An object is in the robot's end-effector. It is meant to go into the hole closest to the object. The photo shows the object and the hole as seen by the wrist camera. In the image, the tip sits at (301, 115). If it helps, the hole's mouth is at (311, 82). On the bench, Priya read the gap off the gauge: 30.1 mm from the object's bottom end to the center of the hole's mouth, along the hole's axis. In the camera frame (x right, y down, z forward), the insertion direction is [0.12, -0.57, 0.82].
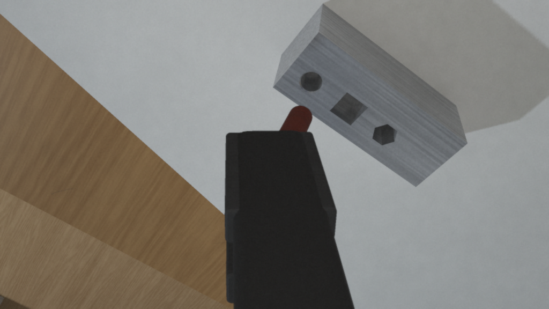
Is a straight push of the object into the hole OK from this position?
No. Tilt the object's back end 7.3 deg right and 7.0 deg farther from the camera, pivoting on its tip. Move the object 1.7 mm right and 3.7 mm farther from the camera. Then push it straight in.
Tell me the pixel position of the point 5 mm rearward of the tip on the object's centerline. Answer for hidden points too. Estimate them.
(298, 121)
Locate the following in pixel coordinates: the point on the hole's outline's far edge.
(309, 92)
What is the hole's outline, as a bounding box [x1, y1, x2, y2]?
[300, 72, 322, 92]
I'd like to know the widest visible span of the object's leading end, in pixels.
18 px
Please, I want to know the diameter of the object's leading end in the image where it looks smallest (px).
17 px
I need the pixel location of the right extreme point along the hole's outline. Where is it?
(322, 84)
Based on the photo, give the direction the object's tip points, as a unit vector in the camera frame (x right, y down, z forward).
[0.23, -0.44, 0.87]
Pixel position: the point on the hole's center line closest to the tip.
(304, 126)
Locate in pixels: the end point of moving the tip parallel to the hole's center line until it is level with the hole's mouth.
(308, 72)
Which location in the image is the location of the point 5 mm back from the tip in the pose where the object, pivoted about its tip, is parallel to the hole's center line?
(299, 124)
